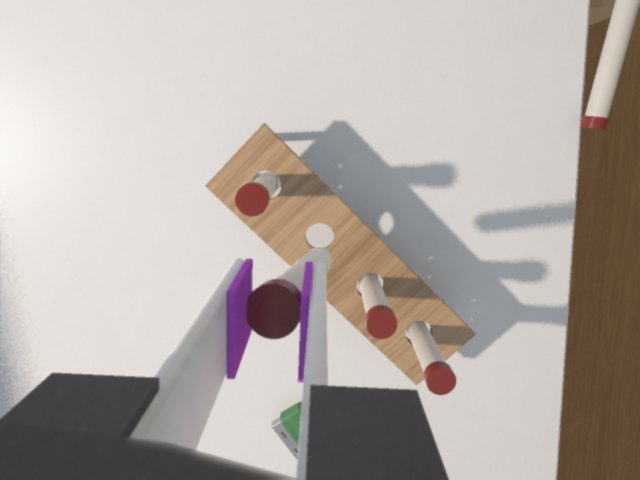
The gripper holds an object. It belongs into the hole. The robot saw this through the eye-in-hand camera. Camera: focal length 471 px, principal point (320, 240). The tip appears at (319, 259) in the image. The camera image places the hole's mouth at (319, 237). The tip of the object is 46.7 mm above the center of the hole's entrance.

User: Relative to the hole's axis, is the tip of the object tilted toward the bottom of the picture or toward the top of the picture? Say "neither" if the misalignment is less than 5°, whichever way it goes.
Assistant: Down
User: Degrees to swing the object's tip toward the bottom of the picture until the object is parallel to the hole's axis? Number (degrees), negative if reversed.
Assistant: -8
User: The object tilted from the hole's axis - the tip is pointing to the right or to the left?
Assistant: Right
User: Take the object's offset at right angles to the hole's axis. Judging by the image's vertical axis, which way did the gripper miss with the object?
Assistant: Up
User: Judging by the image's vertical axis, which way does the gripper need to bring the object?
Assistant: Down
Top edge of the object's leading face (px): (319, 248)
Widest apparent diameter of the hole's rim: 29 px
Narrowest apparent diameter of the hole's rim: 28 px
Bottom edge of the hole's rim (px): (319, 251)
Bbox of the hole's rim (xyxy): [305, 223, 334, 251]
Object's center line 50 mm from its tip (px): (300, 280)
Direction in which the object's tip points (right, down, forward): [0.12, -0.09, 0.99]
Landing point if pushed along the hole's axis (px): (320, 235)
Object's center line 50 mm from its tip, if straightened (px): (318, 301)
